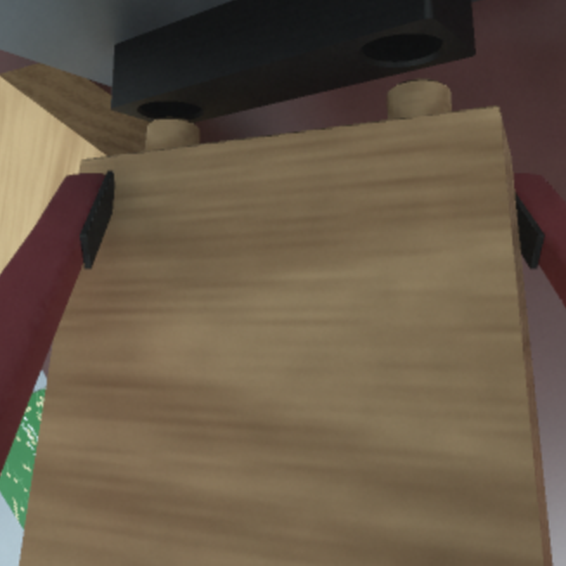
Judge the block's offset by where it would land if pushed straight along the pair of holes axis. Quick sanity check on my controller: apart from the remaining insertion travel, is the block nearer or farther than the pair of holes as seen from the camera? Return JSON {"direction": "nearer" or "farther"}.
{"direction": "farther"}
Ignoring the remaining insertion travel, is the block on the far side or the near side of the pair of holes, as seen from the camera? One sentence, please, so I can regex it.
It is on the far side.
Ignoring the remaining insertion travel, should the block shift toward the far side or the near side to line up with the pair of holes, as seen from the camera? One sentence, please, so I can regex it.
It should shift toward the near side.
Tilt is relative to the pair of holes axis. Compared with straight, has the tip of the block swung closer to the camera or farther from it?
farther
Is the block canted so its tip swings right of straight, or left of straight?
Right
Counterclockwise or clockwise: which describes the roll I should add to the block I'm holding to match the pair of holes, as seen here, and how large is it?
Counterclockwise, 14°.
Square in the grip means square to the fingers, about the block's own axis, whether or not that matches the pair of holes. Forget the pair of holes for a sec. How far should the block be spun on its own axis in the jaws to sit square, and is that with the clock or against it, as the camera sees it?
24 degrees with the clock
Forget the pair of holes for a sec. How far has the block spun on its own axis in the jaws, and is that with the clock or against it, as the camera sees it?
24 degrees against the clock
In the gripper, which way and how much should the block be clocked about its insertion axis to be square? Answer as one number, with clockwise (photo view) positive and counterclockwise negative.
24°
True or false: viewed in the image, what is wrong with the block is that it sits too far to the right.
True
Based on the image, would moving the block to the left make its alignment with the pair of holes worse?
No
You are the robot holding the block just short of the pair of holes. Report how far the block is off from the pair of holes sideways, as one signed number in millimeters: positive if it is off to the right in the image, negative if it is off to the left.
+2.1 mm
